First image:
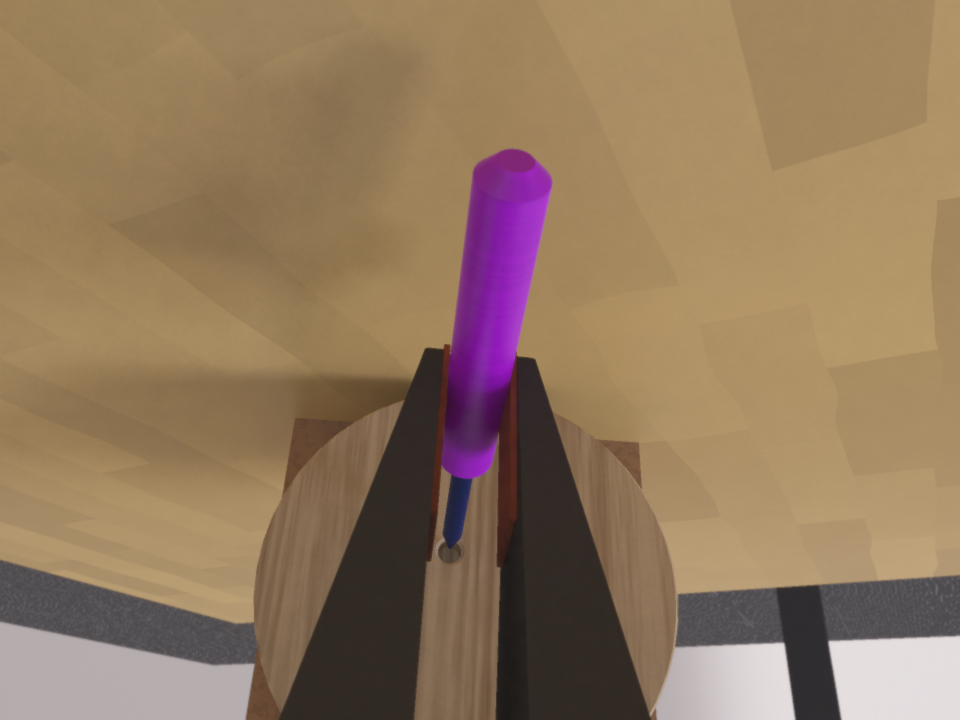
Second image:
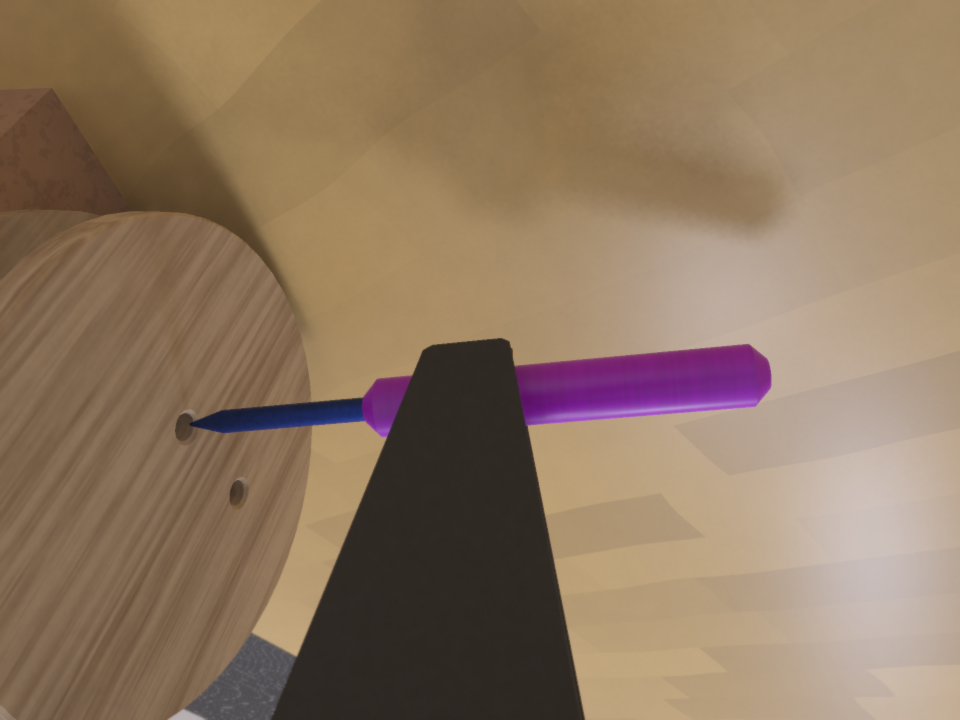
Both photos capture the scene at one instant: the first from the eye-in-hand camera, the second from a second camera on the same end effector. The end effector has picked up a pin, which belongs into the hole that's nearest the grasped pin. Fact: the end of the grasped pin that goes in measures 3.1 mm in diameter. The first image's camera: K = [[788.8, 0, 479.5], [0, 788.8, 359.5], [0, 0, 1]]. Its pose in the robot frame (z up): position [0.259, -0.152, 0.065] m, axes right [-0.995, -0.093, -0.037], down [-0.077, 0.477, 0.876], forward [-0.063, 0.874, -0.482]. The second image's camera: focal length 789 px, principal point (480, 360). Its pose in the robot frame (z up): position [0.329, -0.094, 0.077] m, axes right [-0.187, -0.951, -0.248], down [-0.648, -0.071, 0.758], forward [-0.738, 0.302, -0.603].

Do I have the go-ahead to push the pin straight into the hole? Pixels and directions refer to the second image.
No. Tilt the pin's rear end 11° toward the bottom of the picture and 7° toward the viewer, pivoting on its tip. Then slide it straight in.
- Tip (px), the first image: (449, 547)
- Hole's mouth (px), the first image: (449, 551)
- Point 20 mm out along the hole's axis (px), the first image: (458, 512)
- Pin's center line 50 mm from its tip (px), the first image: (485, 335)
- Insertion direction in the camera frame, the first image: [-0.09, 0.48, 0.87]
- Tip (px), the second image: (190, 424)
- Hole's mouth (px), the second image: (187, 427)
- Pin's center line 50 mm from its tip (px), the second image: (569, 391)
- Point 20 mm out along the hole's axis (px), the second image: (322, 443)
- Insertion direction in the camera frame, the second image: [-0.95, -0.07, 0.30]
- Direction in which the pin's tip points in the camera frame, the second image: [-0.98, 0.09, 0.15]
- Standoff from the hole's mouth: 0 mm
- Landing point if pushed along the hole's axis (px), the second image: (189, 424)
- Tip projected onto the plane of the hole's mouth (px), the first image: (449, 548)
